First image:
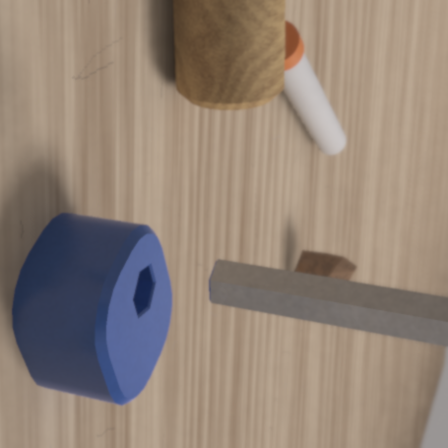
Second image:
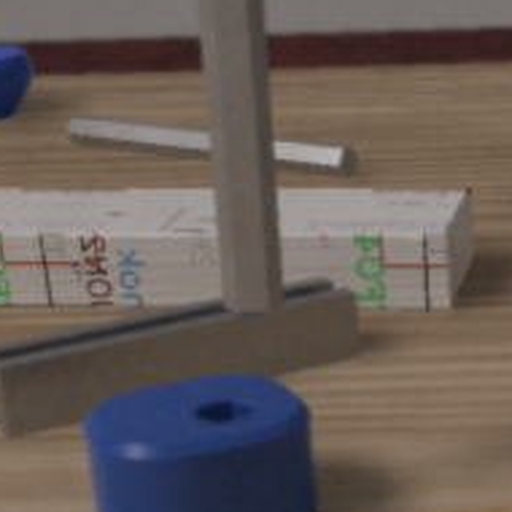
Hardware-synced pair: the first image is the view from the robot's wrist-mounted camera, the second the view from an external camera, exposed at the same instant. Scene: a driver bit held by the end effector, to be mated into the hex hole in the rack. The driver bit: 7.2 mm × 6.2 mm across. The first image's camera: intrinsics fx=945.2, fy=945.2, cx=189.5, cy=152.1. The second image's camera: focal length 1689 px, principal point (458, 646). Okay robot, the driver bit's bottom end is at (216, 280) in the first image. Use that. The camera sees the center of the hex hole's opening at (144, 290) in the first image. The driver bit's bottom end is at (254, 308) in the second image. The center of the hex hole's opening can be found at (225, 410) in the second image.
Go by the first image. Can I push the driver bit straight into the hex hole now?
Not yet. Tilt the driver bit's tail end 2° farther from the camera, pivoting on its tip. Twist it 20° counterclockwise, as seen from its tail end. Shift the driver bit 3.2 mm down in the image and 3.6 mm farther from the camera. Then push it straight in.
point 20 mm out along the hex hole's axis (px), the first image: (273, 313)
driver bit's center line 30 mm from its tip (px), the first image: (430, 318)
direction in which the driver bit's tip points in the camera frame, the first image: [-0.92, -0.11, 0.38]
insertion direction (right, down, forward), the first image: [-0.93, -0.11, 0.35]
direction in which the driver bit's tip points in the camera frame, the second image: [0.02, 0.89, 0.45]
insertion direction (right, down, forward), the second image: [0.03, 0.87, 0.48]
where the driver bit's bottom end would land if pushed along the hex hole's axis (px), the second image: (263, 403)
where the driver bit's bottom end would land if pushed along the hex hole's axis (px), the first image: (139, 267)
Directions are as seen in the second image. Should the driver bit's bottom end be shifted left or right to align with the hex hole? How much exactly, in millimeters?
left, 4.6 mm
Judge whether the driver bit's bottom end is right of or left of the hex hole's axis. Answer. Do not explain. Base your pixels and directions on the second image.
right
